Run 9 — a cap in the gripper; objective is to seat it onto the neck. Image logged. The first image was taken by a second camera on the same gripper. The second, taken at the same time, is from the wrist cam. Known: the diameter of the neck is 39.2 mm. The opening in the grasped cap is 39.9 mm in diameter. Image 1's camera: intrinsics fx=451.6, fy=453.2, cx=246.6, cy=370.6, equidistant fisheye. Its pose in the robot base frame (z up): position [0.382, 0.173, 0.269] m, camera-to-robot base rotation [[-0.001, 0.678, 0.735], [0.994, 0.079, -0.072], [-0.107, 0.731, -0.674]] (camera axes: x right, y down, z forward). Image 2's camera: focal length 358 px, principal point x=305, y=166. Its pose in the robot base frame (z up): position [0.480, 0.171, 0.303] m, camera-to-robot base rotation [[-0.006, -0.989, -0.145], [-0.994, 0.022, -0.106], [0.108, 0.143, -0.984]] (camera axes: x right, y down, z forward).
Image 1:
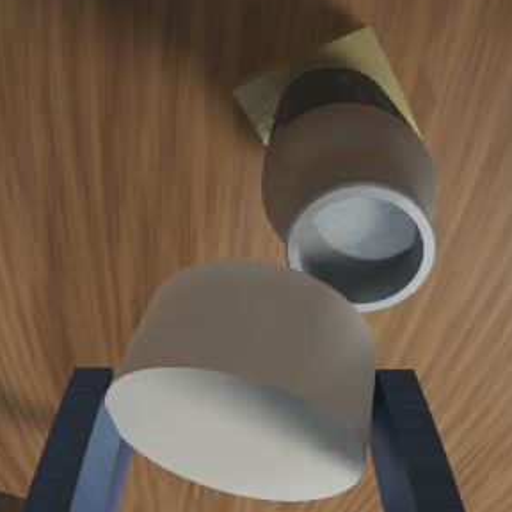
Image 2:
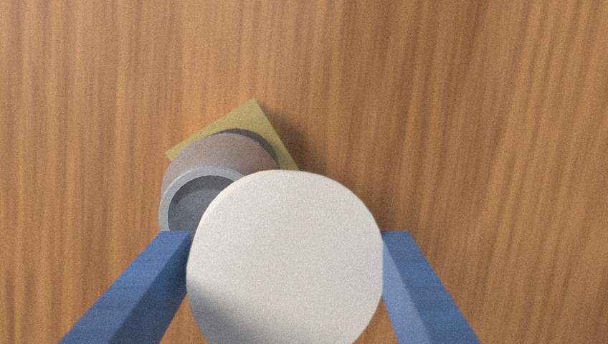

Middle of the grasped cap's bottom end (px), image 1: x=259, y=347
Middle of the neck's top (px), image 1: x=362, y=254
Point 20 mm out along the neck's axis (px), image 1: x=370, y=303
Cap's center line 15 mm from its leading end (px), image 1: x=240, y=414
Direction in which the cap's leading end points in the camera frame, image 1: [0.24, -0.80, 0.56]
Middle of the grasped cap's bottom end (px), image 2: x=276, y=249
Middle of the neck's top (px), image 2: x=212, y=217
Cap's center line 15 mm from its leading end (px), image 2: x=286, y=264
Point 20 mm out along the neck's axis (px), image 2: x=203, y=235
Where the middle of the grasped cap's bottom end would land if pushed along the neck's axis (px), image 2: x=274, y=214
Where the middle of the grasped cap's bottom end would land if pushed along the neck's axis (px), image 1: x=271, y=248

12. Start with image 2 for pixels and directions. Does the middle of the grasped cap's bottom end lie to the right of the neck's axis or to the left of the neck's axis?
Right

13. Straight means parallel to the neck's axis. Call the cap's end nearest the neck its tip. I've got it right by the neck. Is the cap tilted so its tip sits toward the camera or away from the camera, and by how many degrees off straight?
Tip away from the camera, 9°

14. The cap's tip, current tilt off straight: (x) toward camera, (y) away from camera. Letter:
y

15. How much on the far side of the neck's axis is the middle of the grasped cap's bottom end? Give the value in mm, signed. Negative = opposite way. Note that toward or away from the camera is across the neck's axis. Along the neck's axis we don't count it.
-6.1

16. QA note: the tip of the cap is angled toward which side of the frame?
Left

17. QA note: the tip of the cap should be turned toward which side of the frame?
Right
